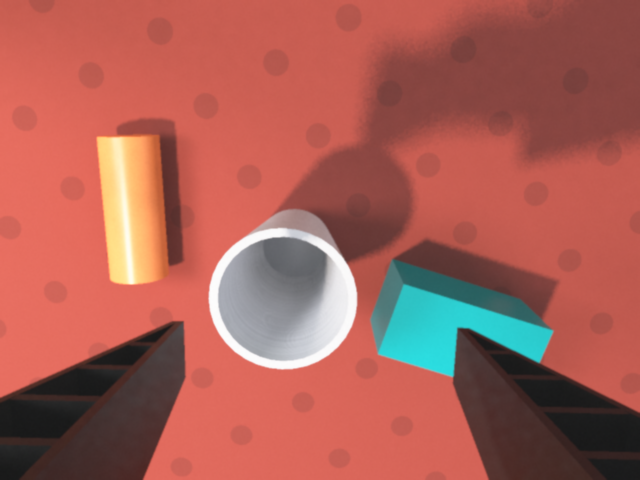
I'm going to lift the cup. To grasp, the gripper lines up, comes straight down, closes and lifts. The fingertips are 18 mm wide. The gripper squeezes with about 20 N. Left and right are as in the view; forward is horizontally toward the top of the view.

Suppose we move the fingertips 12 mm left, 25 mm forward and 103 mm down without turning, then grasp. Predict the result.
A finger catches its edge, and pushes it aside.

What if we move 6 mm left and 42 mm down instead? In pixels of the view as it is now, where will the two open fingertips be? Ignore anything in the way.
(196, 302) and (413, 307)

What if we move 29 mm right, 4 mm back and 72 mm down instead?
(295, 287) and (485, 292)

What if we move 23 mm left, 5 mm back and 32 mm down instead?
(142, 324) and (368, 329)

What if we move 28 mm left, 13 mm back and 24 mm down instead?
(122, 354) and (355, 360)

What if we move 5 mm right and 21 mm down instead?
(213, 323) and (454, 329)

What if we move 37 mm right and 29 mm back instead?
(309, 436) and (569, 442)
